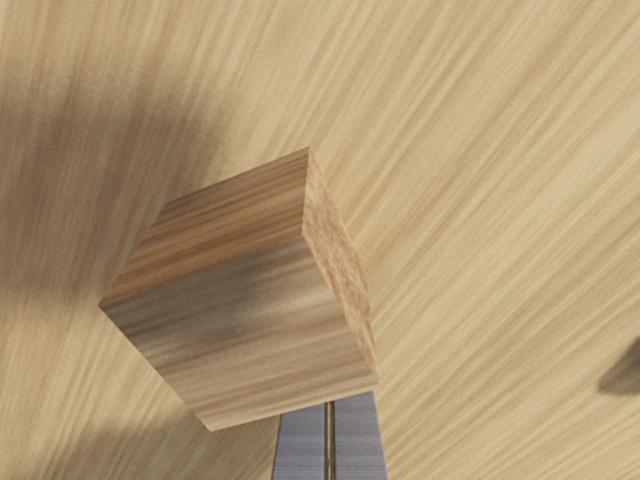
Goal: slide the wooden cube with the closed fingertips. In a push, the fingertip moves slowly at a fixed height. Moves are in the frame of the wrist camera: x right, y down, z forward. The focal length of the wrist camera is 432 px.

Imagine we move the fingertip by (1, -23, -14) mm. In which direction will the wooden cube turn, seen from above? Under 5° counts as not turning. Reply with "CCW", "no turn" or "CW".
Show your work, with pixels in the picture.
The push goes from (328, 381) to (336, 291).
In the picture, it goes mostly up.
The center of mass is at (261, 284). Projected to the push's height, it's at (265, 262).
The push's line passes right of the center of mass.
Pushing up, right of the center of mass, turns it counterclockwise.
Answer: CCW

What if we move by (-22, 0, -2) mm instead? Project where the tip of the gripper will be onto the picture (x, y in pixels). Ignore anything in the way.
(231, 384)
